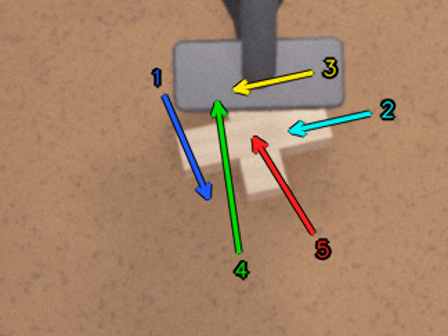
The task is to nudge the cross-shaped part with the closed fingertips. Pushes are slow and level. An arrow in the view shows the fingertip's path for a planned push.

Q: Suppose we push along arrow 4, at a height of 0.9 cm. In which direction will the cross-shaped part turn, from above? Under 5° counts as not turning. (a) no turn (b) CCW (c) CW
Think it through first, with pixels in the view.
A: The push goes from [238, 251] to [217, 103].
In the view, it goes mostly up.
The center of mass is at [253, 139].
The push's line passes left of the center of mass.
Pushing up, left of the center of mass, turns it clockwise.
Answer: c
